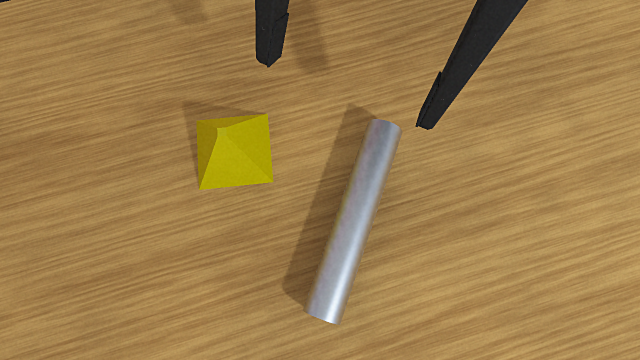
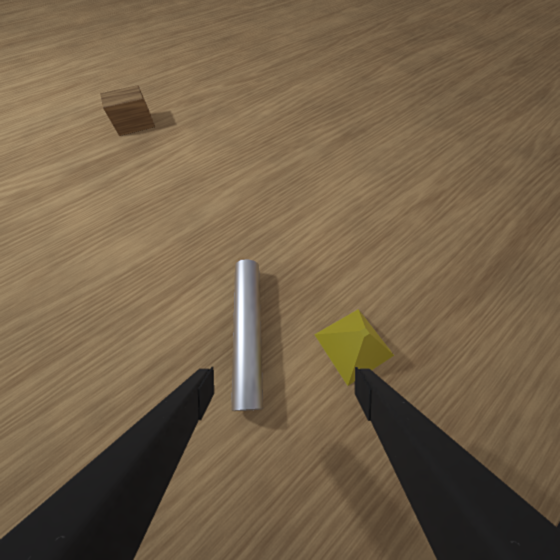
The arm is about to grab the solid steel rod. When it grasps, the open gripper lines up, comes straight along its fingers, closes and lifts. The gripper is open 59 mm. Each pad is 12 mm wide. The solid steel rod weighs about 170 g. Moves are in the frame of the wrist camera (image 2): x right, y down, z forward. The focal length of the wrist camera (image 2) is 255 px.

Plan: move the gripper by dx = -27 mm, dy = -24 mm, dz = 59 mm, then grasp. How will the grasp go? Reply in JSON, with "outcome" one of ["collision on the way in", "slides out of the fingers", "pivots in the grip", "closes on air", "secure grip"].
{"outcome": "secure grip"}

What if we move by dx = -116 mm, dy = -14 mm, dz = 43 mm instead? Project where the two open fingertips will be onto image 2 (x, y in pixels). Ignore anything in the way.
[35, 327] and [134, 327]

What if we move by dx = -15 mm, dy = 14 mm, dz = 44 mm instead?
[208, 374] and [307, 374]

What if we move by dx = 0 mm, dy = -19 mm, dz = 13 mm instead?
[221, 329] and [346, 329]

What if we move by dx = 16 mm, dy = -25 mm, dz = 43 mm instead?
[260, 308] and [360, 308]

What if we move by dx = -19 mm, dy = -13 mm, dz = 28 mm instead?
[191, 334] and [302, 334]

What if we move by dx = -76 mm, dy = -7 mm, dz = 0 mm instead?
[34, 363] and [173, 363]
